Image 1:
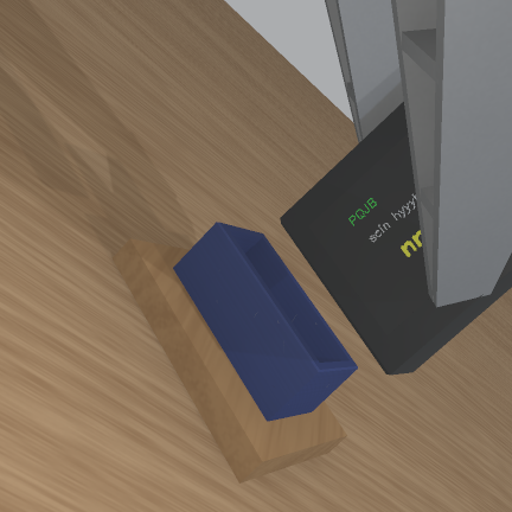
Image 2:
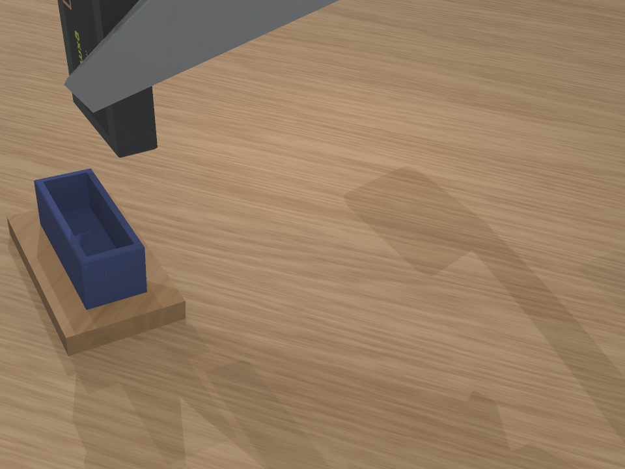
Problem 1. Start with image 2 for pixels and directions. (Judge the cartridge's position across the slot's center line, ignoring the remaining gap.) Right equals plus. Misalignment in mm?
10.7 mm

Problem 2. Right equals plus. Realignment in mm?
-10.7 mm

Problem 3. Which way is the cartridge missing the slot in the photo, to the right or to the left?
It's missing it to the right.

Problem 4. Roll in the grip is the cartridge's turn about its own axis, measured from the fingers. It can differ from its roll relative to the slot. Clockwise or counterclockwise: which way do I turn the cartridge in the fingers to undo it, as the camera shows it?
clockwise

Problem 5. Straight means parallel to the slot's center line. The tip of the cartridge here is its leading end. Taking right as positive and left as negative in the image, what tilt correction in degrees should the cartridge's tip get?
-3°

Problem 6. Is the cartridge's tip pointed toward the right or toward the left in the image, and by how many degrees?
Toward the right, 3°

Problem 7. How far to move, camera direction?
22.0 mm toward the camera.

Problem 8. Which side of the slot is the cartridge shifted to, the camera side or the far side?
The far side, 22.0 mm.

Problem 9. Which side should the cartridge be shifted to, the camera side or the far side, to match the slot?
The camera side, 22.0 mm.
